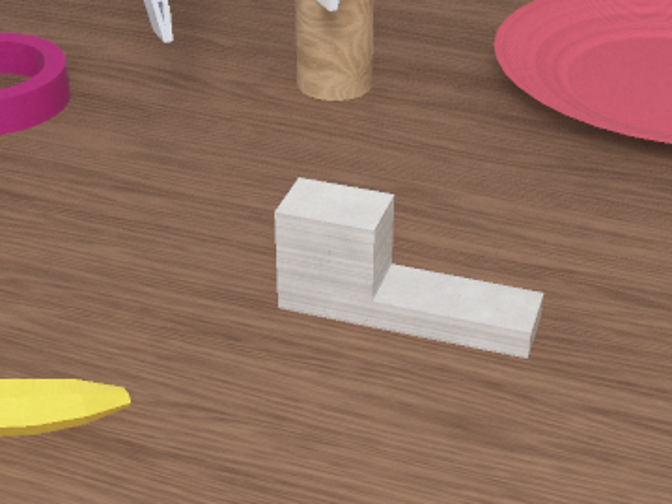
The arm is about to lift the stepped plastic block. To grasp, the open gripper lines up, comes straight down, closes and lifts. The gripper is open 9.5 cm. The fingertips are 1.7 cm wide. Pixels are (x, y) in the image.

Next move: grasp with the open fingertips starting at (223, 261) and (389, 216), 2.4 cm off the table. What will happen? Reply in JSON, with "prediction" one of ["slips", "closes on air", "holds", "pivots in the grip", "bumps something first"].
{"prediction": "slips"}
